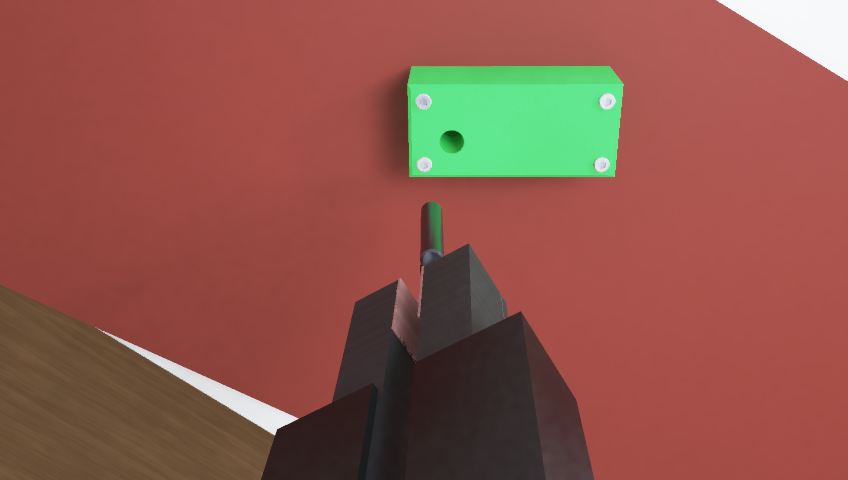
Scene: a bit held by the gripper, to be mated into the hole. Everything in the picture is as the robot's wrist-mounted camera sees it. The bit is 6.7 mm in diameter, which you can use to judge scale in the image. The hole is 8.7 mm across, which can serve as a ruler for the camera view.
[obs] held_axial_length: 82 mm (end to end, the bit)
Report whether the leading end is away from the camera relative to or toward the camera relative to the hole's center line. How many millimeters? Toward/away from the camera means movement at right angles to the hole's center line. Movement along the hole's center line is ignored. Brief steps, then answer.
Leading end at (431, 210), hole at (451, 142)
Gap along the axis ≈ 39.8 mm
Pushed straight in, it lands at (434, 167)
Its miss has a component of 26.0 px away from the camera
Scale that way ≈ 2.66 px/mm
Offset = 26.0 / 2.66 = 9.8 mm
=> away, 9.8 mm

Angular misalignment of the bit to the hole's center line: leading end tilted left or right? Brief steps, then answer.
Leading end at (431, 210)
30 mm back along its center line: (432, 250)
If it were straight, that would be at (428, 252)
The difference has a component of 3.5 px right
At about 3.56 px/mm, that's 3.5 / 3.56 = 1.0 mm
Its rear end leans asin(1.0 / 30) = 2° that way, so its leading end points left
=> left

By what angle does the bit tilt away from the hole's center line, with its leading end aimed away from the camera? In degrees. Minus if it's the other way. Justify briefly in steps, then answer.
If it were straight, the bit would be seen about 23° from end-on
It's seen about 22° from end-on
Its rear end leans 23 - 22 = 1° toward the camera, so its leading end points away from the camera
=> 1

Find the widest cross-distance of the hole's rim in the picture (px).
25 px

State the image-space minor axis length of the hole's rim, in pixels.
23 px

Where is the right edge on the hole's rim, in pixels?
(463, 142)

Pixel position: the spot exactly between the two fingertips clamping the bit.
(430, 301)

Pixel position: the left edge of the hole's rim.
(439, 141)

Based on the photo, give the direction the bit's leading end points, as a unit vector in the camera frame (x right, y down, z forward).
[0.00, -0.40, 0.91]
